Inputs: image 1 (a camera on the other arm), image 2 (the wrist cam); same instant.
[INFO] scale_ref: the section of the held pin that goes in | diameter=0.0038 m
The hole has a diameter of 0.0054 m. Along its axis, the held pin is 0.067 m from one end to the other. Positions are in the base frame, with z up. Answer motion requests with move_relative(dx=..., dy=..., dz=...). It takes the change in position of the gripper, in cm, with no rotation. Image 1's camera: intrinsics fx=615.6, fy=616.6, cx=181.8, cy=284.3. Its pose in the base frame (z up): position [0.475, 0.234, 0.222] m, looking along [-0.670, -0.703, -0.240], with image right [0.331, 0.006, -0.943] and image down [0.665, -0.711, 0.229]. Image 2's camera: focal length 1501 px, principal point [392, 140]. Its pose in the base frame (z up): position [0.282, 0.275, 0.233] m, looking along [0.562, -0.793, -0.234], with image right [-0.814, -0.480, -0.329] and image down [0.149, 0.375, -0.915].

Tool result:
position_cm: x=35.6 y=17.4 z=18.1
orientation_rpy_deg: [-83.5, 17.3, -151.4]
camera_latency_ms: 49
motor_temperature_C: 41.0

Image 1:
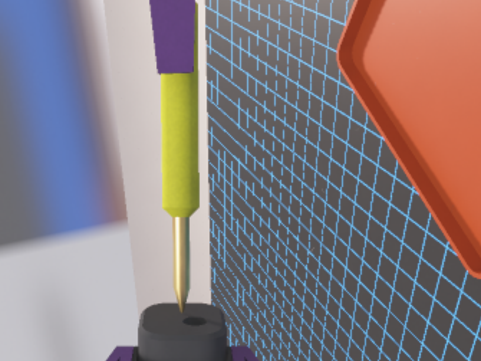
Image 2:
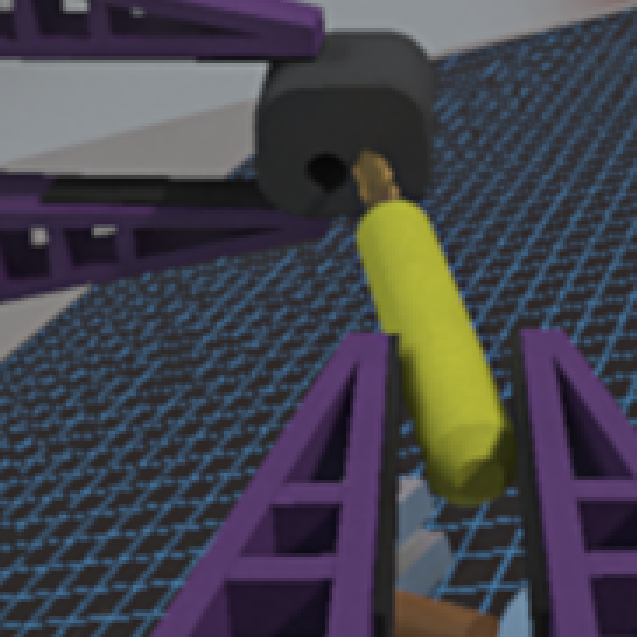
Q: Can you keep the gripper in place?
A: move_relative(dx=0.0, dy=0.0, dz=0.0)
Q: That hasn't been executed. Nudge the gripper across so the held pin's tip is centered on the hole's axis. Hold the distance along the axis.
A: move_relative(dx=0.5, dy=0.2, dz=-0.1)
